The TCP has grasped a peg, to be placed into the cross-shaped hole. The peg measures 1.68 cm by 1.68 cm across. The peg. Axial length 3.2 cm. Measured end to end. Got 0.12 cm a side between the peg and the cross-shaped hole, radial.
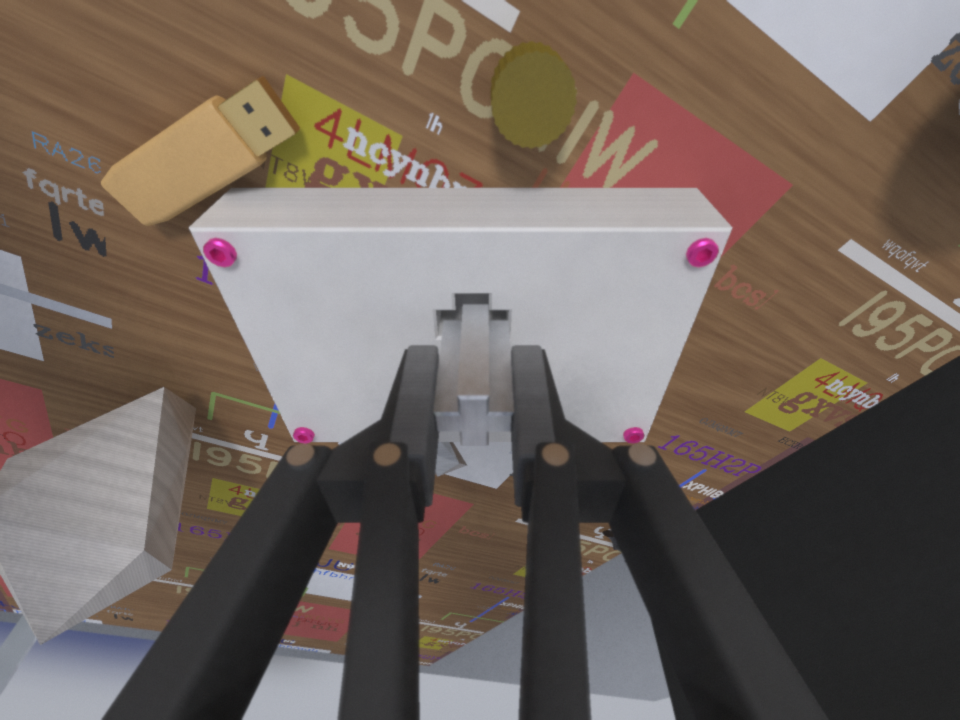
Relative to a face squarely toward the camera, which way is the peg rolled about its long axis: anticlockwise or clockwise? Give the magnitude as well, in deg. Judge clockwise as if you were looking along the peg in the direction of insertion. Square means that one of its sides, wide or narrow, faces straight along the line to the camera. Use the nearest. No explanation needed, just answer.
Anticlockwise, 2°
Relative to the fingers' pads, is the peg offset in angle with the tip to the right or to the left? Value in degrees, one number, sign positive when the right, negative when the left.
0
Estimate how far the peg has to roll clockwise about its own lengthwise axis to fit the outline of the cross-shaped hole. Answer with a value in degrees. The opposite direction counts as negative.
0
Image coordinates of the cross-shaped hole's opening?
[472, 325]
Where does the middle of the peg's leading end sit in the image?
[476, 328]
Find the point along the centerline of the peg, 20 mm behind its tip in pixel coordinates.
[474, 383]
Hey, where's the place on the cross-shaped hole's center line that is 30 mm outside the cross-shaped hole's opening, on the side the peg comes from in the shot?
[469, 411]
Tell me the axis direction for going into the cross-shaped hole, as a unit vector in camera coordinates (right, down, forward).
[0.00, -0.68, 0.73]
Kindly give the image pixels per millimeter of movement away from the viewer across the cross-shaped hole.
2.9
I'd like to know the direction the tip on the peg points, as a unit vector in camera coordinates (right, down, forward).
[0.00, -0.69, 0.73]
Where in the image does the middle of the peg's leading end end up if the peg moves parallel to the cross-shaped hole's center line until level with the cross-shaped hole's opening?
[476, 325]
